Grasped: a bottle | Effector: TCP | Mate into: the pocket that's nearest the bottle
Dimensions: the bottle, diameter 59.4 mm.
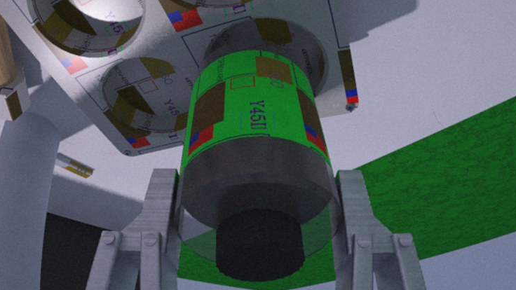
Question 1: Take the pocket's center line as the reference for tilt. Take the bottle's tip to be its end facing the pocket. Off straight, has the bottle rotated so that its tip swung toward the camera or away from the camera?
Away from the camera
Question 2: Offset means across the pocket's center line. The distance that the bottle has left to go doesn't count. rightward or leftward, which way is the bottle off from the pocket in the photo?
leftward
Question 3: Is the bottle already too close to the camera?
No
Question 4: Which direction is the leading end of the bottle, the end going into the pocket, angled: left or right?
left
